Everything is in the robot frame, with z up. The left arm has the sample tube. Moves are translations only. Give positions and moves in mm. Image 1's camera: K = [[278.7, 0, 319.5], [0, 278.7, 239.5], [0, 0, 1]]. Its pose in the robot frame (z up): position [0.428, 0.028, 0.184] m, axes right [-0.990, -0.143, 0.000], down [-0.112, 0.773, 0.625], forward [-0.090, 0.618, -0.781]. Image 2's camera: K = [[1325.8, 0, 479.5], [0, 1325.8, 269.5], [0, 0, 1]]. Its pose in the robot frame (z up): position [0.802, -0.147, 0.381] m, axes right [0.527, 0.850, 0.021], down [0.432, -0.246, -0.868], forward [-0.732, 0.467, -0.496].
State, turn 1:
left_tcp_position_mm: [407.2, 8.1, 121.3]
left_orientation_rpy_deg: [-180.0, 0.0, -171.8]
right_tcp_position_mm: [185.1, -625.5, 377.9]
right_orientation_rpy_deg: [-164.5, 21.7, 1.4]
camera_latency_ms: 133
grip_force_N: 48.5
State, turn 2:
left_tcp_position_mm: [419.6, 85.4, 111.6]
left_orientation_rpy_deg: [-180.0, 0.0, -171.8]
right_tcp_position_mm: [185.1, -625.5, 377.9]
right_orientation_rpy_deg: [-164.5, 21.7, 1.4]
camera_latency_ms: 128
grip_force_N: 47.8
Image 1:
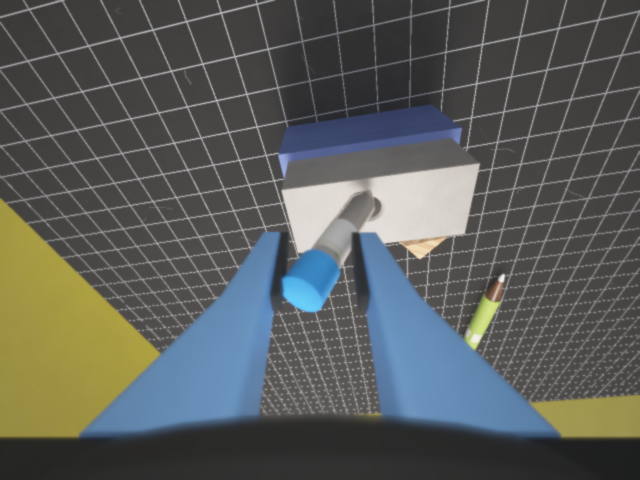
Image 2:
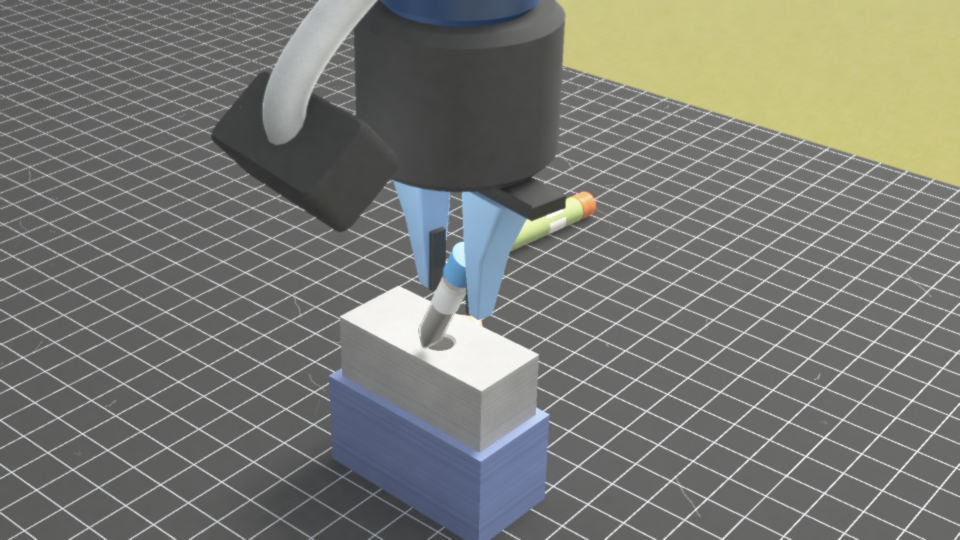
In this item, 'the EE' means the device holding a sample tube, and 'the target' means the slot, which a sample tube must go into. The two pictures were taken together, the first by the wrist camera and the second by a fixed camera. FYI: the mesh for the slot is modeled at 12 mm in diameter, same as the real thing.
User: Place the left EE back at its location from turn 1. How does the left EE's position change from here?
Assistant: [-12.4, -77.3, 9.7]
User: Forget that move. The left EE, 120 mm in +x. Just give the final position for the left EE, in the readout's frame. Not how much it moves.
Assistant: [539.6, 85.4, 111.6]
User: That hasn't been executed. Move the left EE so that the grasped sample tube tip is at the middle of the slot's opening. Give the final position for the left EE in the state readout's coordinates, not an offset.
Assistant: [417.2, 94.4, 109.7]
